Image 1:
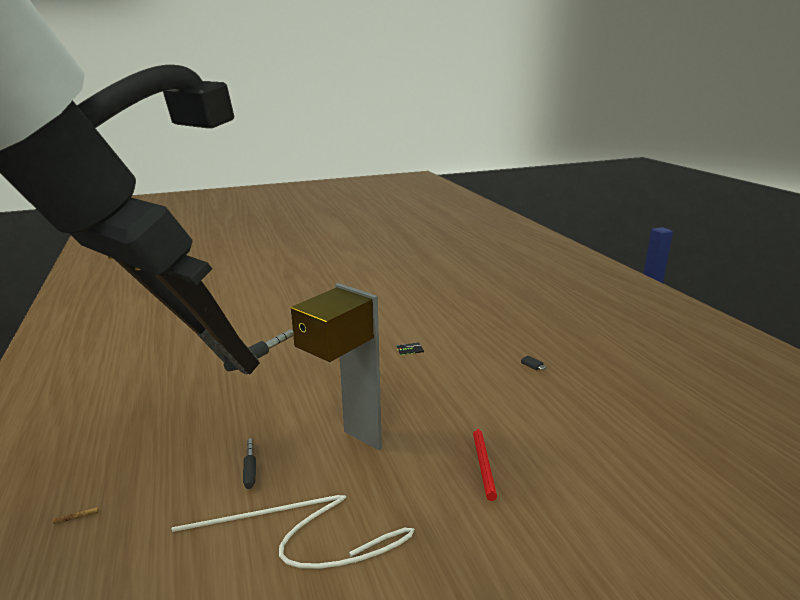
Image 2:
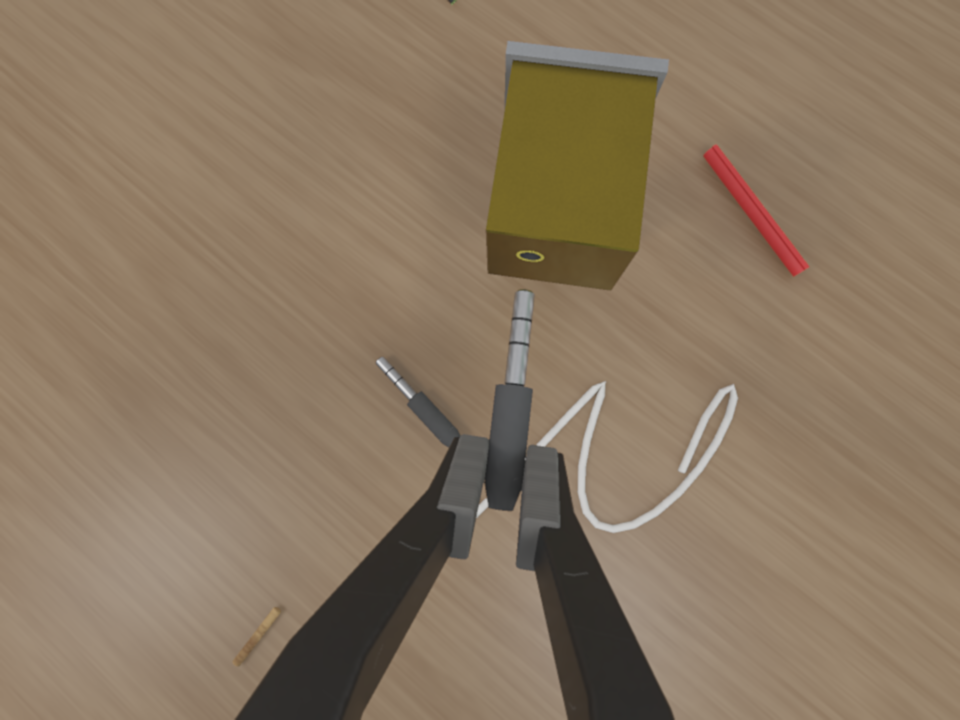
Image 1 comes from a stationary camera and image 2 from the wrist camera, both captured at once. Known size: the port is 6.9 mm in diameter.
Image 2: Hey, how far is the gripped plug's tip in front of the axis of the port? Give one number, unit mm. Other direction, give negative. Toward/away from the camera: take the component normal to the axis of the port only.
0.0
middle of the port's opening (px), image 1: (302, 327)
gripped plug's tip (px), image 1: (292, 332)
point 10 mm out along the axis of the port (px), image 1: (293, 331)
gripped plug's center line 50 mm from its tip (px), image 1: (243, 358)
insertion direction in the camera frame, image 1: [0.63, -0.32, 0.70]
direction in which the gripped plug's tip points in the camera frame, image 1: [0.61, -0.35, 0.71]
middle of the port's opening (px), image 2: (530, 256)
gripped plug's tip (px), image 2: (525, 291)
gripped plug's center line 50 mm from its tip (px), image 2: (506, 453)
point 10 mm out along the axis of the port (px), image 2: (525, 286)
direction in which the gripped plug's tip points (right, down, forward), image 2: [0.12, -0.98, 0.15]
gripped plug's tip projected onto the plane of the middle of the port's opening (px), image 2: (530, 256)
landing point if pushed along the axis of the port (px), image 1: (302, 327)
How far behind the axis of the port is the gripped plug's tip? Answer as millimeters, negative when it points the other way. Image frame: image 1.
0.0
